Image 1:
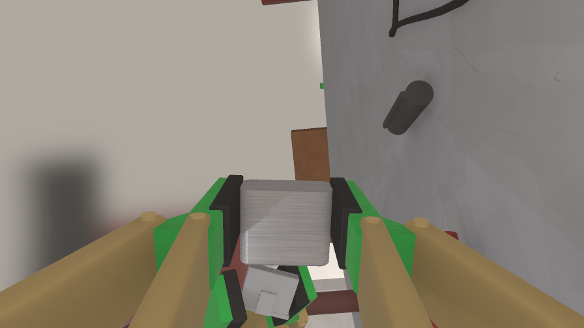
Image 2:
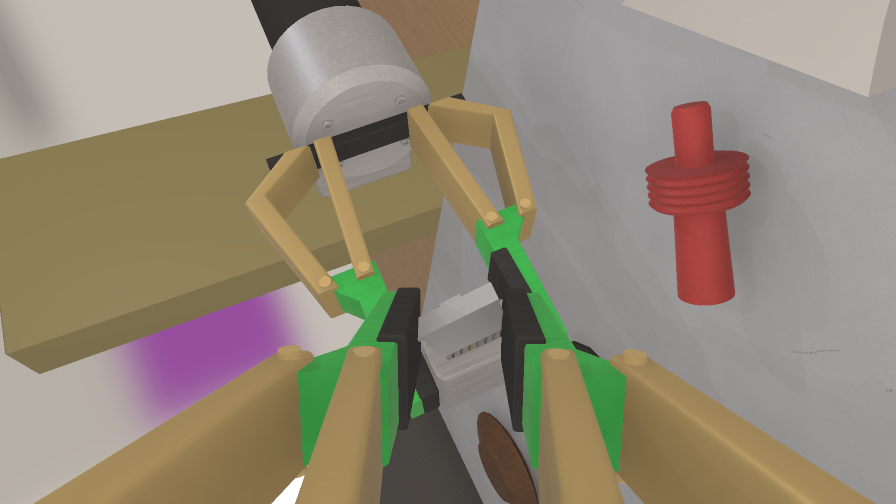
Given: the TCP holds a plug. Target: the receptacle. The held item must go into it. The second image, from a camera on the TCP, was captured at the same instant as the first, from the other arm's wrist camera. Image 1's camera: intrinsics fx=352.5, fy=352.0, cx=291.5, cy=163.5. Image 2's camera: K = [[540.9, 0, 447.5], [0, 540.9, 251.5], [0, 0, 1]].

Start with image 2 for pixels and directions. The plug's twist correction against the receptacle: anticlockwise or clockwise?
The twist correction is anticlockwise.
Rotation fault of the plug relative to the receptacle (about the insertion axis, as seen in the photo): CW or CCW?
CW
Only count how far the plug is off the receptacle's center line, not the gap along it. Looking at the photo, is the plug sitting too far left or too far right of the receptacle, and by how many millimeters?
Too far left, 2 mm
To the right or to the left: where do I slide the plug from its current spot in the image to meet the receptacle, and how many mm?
To the right, 2 mm
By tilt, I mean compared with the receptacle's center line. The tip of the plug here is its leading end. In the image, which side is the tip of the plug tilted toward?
Right
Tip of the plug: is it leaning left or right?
Right.
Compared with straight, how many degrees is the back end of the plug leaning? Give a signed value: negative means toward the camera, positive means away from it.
-3°
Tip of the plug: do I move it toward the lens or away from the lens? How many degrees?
Toward the lens, 3°
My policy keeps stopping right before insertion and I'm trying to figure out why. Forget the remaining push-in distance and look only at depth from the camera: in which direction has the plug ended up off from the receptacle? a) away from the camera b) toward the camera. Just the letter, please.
b
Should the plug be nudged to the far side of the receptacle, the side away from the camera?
Yes
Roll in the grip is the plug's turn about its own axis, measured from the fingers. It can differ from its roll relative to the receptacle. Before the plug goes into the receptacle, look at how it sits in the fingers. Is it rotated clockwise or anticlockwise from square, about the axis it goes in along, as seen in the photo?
It's rotated anticlockwise from square.
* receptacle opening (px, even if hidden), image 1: [280, 256]
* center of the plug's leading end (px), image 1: [274, 270]
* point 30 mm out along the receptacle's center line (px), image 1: [278, 314]
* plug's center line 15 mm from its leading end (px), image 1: [265, 300]
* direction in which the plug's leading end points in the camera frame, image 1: [0.30, -0.95, -0.10]
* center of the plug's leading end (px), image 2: [473, 334]
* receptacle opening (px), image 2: [478, 337]
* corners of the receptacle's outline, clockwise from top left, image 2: [439, 344], [507, 314], [516, 330], [447, 360]
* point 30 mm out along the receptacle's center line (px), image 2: [481, 297]
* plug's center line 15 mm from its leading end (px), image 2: [459, 317]
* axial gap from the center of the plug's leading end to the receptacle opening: 8 mm
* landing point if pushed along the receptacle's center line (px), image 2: [472, 343]
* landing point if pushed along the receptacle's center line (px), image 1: [274, 255]
